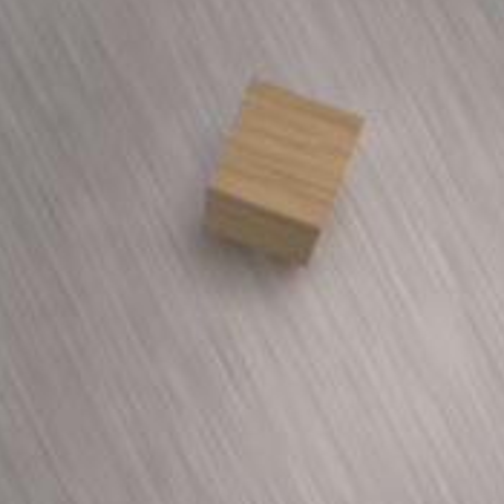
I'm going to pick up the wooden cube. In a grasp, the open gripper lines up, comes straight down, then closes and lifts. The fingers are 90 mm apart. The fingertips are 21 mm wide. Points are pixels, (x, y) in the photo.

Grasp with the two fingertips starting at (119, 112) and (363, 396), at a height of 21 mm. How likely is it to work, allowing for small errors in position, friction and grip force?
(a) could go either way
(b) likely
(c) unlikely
c
